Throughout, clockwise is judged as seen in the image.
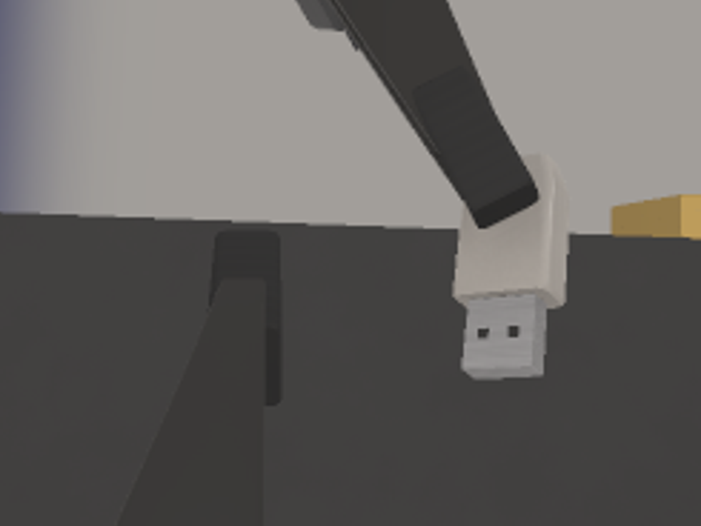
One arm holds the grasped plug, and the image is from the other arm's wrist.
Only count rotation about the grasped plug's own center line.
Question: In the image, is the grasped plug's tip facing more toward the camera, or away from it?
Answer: toward
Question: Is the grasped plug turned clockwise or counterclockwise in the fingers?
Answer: counterclockwise
